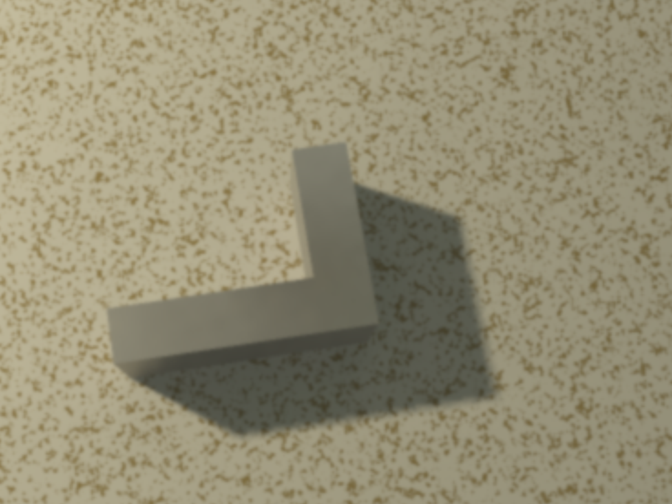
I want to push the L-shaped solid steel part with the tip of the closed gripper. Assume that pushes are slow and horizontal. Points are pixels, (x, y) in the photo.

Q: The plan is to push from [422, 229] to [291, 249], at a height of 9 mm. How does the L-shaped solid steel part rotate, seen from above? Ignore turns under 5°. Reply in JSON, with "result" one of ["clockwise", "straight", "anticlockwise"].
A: {"result": "anticlockwise"}

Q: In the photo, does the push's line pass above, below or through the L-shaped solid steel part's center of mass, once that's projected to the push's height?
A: Above it
